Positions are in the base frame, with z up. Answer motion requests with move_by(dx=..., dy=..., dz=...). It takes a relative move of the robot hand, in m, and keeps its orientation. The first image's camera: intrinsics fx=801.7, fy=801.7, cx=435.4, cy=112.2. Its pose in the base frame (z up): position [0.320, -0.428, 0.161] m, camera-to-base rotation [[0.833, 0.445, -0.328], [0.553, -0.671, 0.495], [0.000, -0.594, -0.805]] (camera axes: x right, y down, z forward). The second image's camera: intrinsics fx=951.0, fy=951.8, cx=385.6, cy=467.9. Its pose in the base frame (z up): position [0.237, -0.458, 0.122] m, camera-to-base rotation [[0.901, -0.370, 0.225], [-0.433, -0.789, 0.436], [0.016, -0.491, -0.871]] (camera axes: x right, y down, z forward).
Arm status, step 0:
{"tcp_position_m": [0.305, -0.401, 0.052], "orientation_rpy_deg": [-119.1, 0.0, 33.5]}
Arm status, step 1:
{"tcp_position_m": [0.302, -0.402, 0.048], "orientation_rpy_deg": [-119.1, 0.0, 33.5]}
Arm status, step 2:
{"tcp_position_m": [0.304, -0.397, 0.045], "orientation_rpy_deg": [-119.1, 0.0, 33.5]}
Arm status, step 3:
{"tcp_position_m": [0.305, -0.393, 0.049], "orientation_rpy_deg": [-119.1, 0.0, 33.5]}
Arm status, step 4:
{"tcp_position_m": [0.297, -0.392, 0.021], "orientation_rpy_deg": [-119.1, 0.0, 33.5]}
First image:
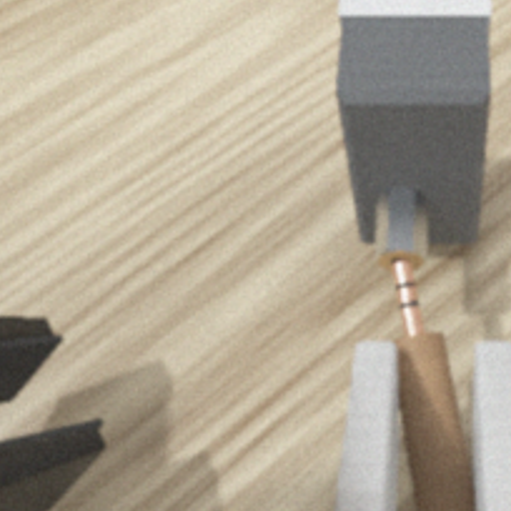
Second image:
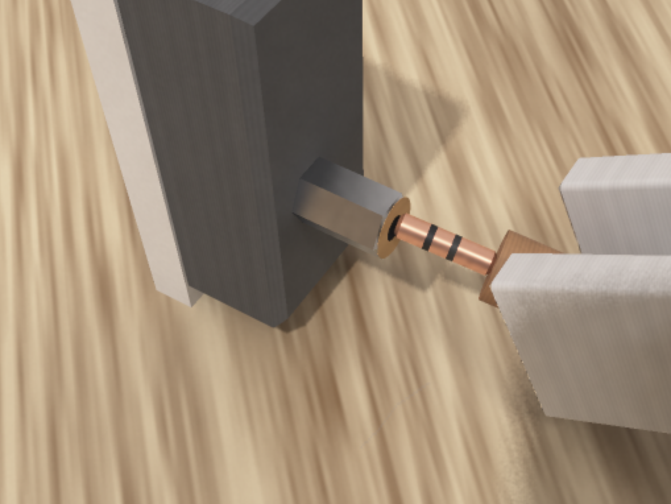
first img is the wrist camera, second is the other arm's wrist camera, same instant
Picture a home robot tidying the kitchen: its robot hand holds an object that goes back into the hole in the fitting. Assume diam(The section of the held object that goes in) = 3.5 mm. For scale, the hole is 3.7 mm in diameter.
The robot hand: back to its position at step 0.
move_by(dx=0.008, dy=-0.009, dz=0.031)
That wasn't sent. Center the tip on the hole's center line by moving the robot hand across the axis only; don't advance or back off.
move_by(dx=0.000, dy=0.000, dz=-0.001)
